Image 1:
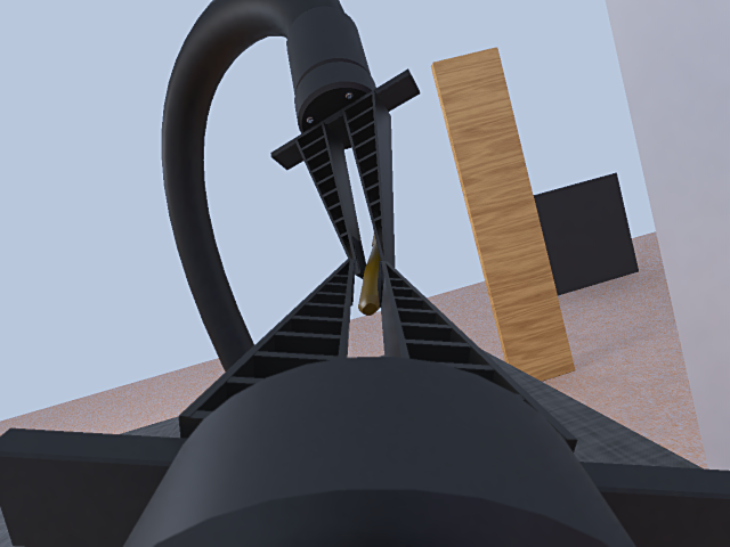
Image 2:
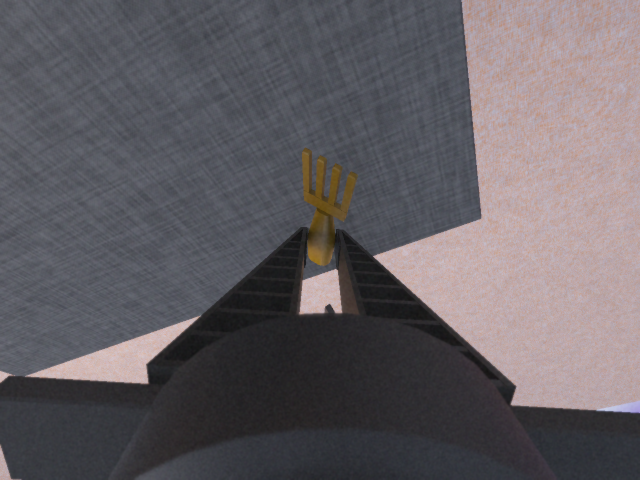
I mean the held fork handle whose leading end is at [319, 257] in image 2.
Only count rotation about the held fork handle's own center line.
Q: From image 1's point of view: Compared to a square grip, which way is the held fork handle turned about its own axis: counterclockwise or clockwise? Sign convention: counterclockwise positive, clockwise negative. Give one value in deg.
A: 26
